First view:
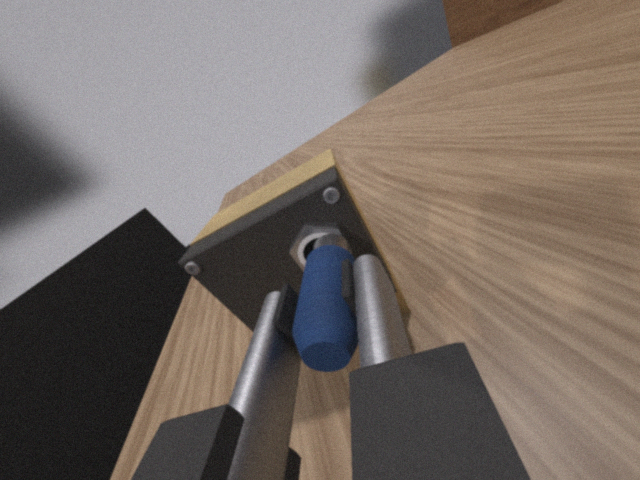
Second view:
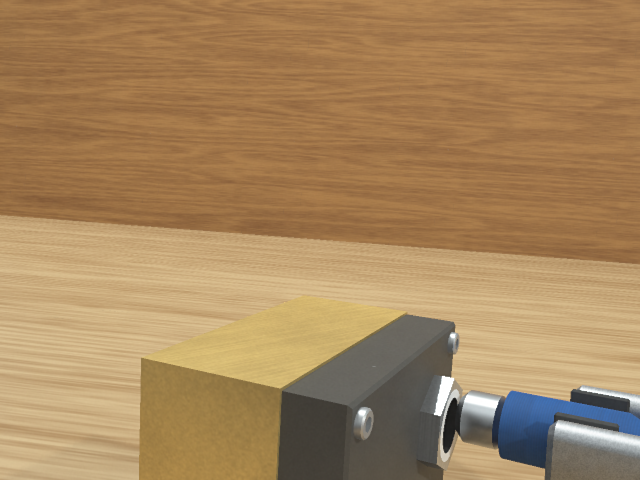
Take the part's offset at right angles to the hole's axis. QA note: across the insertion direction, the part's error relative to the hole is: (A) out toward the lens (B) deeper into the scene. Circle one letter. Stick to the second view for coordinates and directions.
B
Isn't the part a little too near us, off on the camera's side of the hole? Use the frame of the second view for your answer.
No
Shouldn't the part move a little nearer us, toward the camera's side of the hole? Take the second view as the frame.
Yes
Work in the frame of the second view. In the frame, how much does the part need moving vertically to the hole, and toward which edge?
3.7 mm, toward the bottom edge
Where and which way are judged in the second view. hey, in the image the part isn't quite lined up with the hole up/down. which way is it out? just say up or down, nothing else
up
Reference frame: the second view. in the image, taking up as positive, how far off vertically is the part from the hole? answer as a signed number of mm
+3.7 mm
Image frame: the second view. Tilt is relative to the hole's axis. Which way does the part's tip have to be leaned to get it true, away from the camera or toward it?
Toward
